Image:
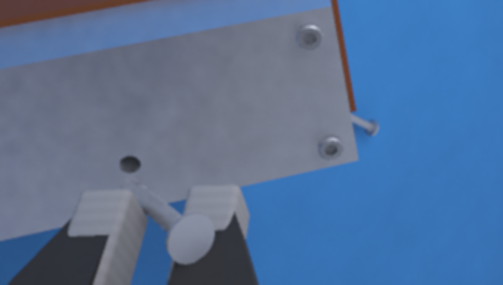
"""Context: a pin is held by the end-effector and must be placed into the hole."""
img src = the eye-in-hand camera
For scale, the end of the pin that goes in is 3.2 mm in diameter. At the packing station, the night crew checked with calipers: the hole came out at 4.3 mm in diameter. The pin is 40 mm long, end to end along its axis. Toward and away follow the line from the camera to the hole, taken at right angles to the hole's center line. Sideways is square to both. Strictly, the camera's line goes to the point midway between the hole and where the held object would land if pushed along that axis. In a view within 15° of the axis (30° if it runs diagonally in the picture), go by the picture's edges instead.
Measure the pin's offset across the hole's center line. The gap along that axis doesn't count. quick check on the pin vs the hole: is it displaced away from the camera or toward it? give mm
away from the camera, 1.0 mm
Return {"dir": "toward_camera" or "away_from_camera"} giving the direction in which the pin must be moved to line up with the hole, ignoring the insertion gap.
{"dir": "toward_camera"}
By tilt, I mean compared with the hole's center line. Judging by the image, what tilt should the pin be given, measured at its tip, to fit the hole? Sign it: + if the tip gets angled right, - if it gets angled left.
18°
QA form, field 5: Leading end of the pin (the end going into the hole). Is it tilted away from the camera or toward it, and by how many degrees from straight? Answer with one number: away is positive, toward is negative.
30°
